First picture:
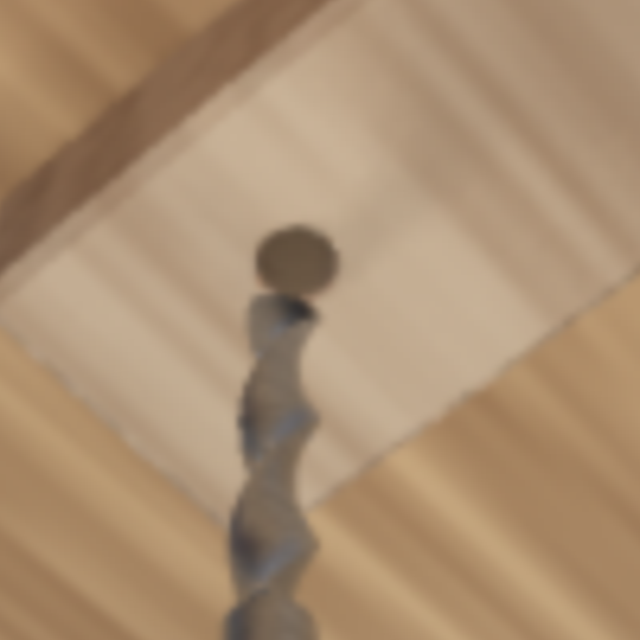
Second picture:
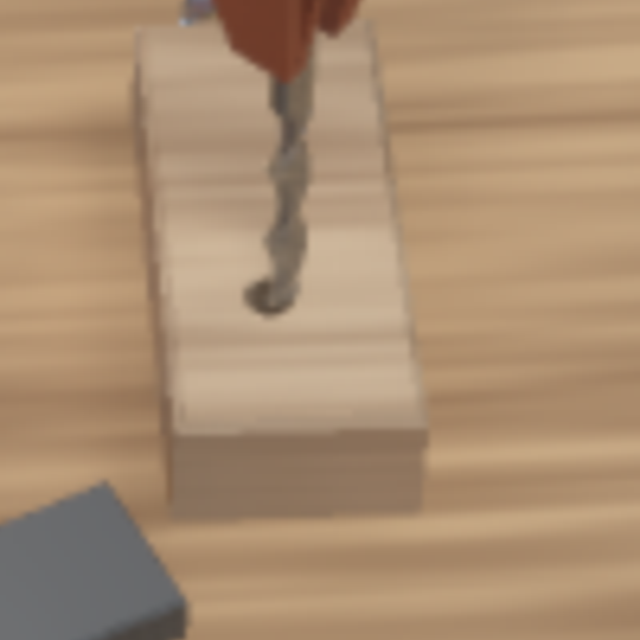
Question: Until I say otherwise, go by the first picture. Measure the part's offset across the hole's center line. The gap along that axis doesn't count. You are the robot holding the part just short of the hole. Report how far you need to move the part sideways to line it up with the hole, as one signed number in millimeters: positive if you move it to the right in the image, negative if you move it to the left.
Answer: +0.8 mm
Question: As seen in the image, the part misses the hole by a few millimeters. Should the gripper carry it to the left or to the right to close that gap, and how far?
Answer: To the right, 0.8 mm
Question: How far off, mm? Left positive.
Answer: 0.8 mm
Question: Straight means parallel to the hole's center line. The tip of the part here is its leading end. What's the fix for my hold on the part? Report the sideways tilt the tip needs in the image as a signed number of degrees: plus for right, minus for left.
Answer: -2°
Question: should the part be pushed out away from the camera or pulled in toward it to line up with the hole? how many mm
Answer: pulled in toward the camera, 2.2 mm
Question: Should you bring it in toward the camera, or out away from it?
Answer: In toward the camera
